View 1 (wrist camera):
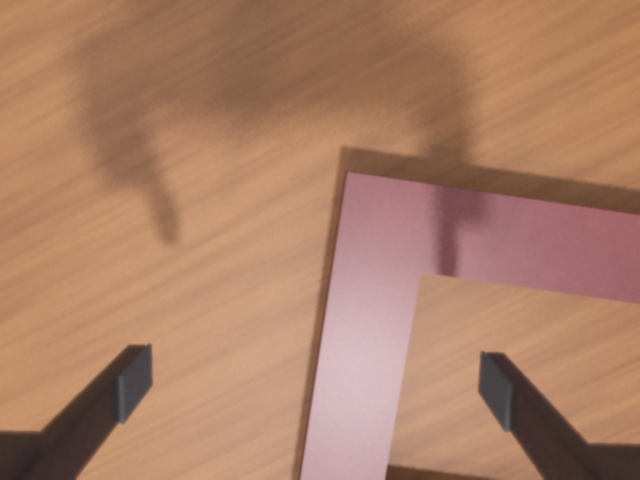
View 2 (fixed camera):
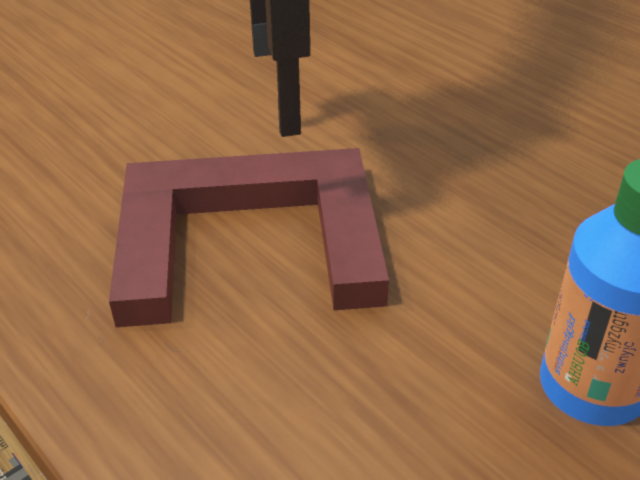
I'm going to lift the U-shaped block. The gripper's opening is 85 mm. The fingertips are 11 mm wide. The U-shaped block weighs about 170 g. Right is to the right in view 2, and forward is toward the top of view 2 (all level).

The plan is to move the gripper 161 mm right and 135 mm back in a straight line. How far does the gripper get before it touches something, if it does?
About 163 mm
